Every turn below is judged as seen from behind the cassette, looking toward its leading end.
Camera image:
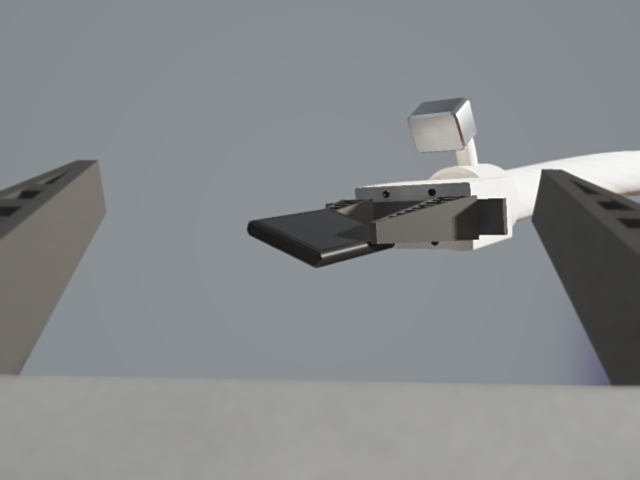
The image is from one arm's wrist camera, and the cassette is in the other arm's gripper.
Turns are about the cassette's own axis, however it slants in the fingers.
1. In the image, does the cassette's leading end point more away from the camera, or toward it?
toward
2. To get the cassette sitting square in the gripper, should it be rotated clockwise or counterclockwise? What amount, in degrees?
20 degrees clockwise
